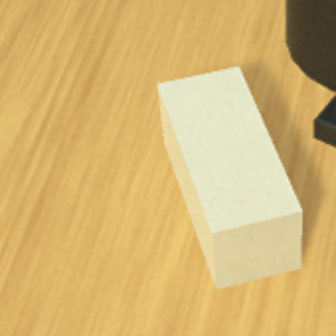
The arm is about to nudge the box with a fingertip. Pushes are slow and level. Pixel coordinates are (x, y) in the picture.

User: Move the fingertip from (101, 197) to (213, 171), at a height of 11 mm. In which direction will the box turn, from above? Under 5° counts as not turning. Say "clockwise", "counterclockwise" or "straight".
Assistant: clockwise
